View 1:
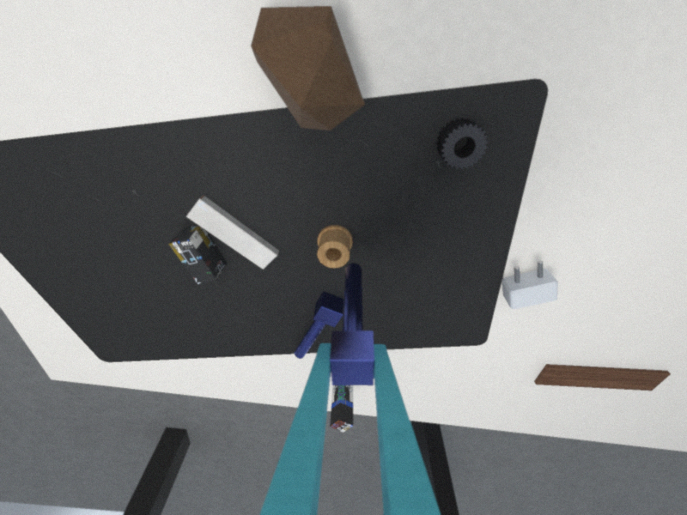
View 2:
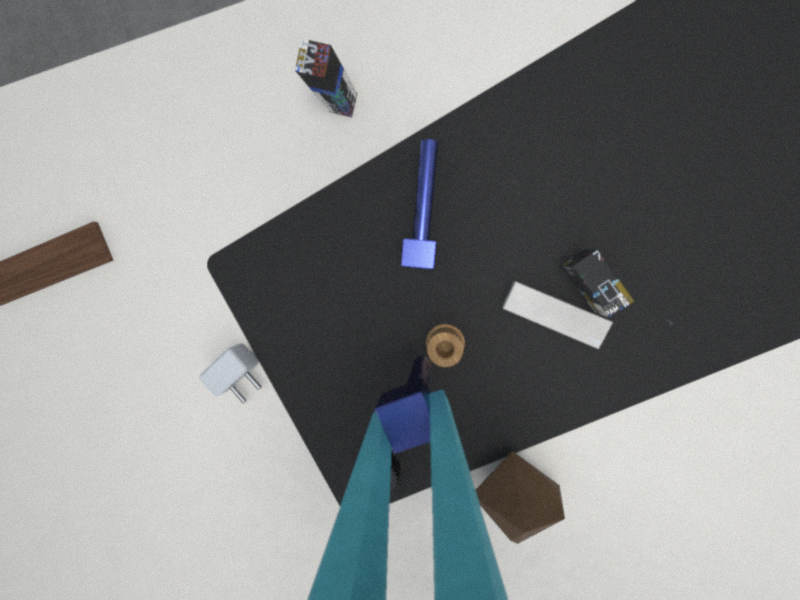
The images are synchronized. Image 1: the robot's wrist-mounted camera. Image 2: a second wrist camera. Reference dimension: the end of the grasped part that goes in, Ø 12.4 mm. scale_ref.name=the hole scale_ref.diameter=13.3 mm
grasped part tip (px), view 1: (353, 269)
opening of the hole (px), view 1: (333, 255)
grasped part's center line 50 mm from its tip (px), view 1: (353, 317)
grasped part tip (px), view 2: (422, 364)
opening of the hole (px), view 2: (445, 349)
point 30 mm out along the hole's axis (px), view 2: (444, 361)
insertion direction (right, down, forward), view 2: [0.12, -0.13, 0.98]
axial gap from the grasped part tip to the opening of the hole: 18.3 mm
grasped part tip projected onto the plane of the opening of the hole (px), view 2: (424, 357)
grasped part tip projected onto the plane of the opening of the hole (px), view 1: (353, 255)
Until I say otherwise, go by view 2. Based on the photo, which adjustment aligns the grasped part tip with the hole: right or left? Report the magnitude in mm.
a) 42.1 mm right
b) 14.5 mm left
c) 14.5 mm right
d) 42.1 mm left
c
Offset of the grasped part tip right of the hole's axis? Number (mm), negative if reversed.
-14.5
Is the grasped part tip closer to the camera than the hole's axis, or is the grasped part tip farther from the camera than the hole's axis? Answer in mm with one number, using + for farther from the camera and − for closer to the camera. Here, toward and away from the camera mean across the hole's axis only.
8.0
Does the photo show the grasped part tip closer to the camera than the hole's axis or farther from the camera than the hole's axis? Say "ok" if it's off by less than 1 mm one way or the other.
farther
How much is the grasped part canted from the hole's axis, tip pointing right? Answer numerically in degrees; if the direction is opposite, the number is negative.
0.2
